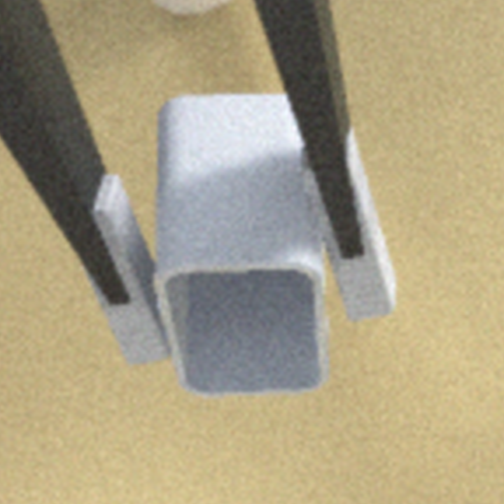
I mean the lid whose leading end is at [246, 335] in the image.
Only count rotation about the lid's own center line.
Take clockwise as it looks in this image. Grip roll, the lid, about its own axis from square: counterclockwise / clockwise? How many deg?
clockwise, 13.5°
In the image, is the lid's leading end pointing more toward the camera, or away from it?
toward
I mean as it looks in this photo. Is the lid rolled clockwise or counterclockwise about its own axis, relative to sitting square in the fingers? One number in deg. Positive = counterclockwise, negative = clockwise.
-13.5
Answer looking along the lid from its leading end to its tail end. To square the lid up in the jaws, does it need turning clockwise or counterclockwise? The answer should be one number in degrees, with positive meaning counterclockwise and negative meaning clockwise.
13.5
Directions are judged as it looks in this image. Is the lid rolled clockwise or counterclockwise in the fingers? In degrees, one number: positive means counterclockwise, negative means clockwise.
-13.5
